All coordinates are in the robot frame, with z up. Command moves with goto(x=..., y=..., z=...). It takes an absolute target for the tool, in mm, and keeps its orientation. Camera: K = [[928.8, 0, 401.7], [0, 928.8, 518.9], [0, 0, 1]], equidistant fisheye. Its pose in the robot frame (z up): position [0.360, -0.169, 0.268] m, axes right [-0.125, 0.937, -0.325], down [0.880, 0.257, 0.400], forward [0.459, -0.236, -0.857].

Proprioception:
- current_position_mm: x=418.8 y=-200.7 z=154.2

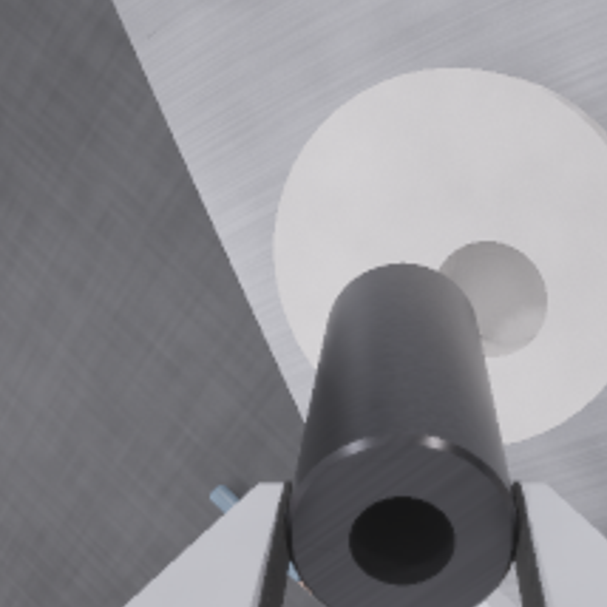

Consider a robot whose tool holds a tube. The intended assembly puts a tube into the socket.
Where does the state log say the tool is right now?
x=418.8 y=-200.7 z=154.2

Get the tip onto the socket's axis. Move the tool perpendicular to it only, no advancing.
goto(x=425.2, y=-199.8, z=154.2)
